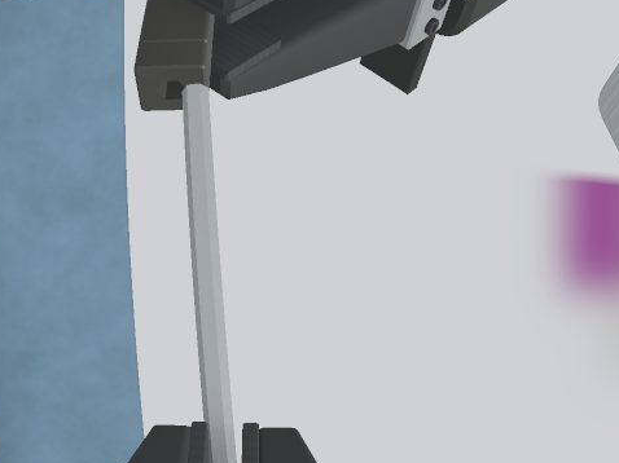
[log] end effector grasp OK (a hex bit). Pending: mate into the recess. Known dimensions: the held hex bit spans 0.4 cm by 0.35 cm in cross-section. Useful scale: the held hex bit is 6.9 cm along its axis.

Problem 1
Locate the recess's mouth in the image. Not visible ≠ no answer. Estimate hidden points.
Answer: (171, 90)
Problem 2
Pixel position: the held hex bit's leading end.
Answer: (195, 88)
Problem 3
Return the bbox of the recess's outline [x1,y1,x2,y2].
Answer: [157, 80, 186, 99]
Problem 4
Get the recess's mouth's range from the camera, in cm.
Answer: 10.0 cm
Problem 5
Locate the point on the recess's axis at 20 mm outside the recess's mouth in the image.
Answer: (160, 193)
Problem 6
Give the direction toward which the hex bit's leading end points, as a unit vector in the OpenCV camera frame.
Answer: [-0.09, -1.00, 0.05]
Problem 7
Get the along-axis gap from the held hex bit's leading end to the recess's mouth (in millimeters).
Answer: 2 mm
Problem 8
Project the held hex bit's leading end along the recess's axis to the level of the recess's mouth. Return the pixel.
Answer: (196, 79)
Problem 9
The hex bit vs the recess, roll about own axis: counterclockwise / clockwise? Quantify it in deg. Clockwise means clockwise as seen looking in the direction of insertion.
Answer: Counterclockwise, 6°
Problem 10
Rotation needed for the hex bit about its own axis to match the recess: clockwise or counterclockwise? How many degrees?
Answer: Clockwise, 6°
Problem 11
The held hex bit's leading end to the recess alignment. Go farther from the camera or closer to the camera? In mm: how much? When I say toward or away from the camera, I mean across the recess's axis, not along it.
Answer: Farther, 3 mm
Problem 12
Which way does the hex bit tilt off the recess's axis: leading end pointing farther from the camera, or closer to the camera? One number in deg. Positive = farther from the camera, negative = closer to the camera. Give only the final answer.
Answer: -16
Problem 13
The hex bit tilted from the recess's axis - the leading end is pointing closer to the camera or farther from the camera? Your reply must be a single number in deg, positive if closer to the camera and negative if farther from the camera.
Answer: 16
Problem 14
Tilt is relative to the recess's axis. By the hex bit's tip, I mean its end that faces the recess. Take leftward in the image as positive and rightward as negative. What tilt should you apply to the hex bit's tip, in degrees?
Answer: -7°
